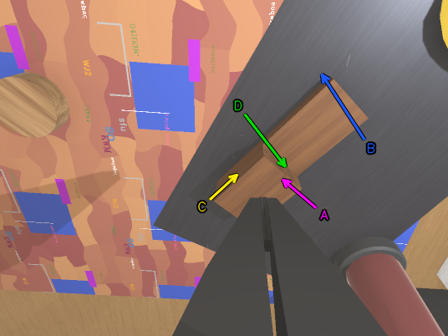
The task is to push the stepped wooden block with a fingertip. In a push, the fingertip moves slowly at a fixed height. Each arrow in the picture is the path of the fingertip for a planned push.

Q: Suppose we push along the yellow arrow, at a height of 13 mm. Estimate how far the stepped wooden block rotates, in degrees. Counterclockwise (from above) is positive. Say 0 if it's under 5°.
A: -8
